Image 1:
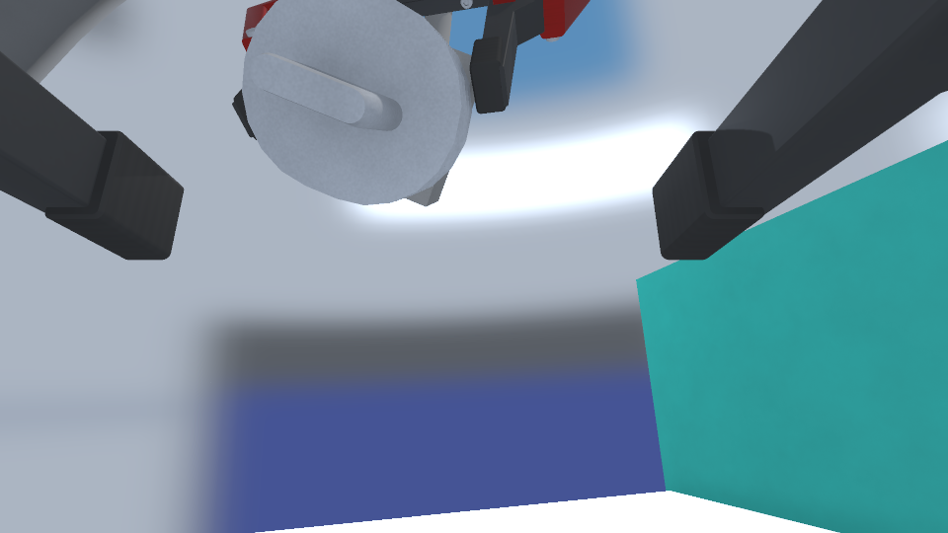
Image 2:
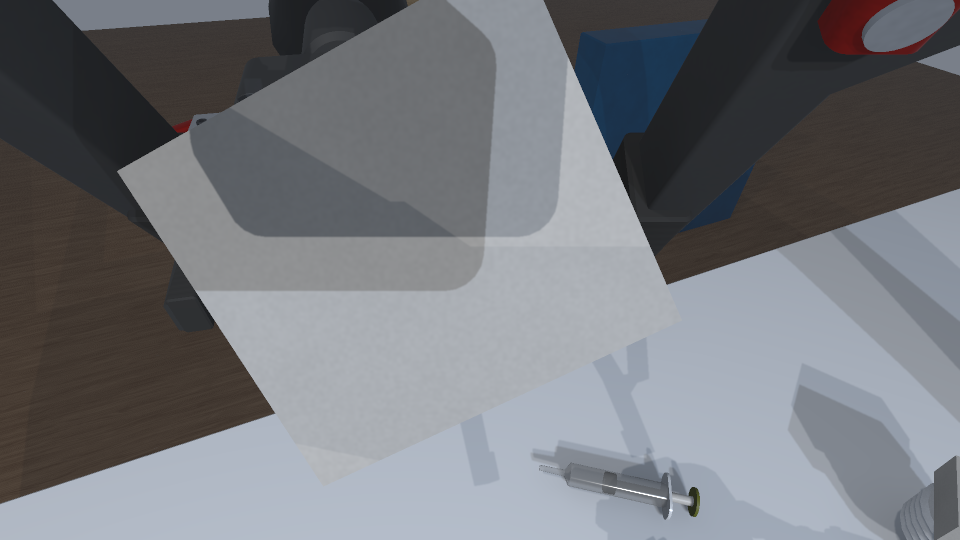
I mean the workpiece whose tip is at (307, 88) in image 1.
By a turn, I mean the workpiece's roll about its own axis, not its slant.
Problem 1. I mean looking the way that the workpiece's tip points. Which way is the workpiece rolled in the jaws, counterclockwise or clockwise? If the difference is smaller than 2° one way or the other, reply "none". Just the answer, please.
counterclockwise
